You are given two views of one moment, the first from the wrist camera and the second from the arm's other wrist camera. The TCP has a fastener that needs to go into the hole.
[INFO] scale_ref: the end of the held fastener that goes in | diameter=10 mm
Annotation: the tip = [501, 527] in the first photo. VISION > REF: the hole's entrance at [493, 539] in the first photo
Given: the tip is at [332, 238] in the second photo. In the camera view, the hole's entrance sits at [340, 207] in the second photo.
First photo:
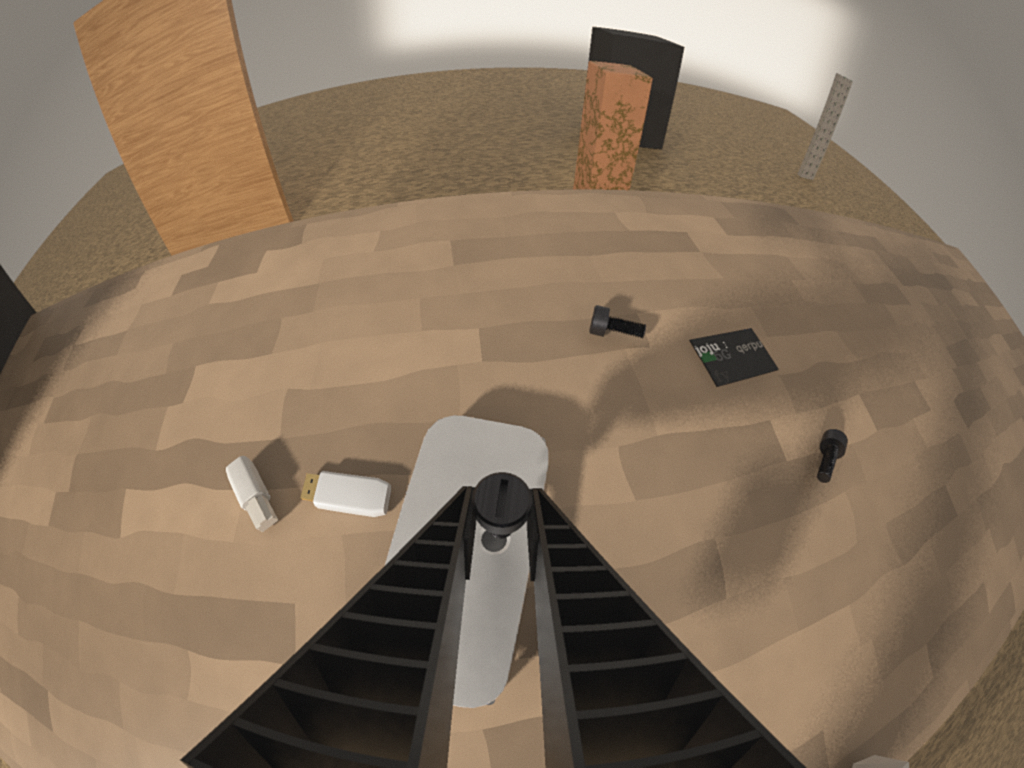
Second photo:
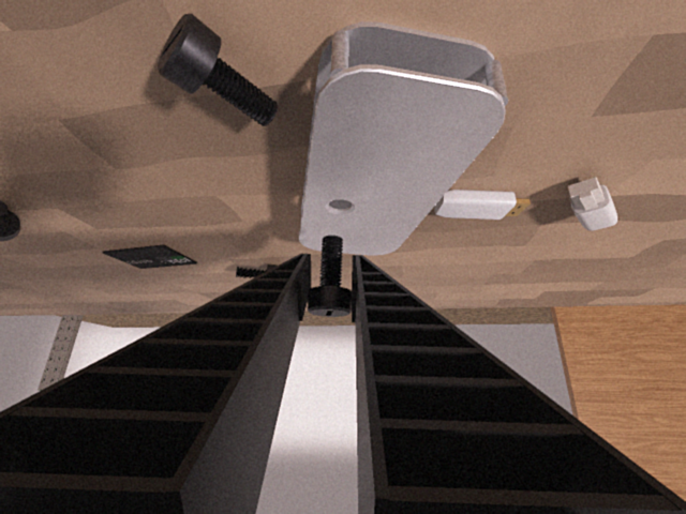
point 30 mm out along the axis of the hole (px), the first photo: [492, 521]
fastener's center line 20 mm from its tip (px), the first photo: [501, 511]
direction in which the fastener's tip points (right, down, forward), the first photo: [-0.03, 0.58, 0.81]
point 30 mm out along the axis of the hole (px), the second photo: [338, 266]
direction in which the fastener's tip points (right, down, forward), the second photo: [0.03, -0.94, 0.34]
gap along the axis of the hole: 16 mm
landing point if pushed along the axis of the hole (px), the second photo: [333, 208]
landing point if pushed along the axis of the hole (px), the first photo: [501, 536]

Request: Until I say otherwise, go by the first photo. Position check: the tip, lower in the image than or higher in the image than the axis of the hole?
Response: higher

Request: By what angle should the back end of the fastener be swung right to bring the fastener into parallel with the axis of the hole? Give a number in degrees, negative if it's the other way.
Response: 0

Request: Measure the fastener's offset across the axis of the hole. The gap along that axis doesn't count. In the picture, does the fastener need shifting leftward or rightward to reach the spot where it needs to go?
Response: It needs shifting leftward.
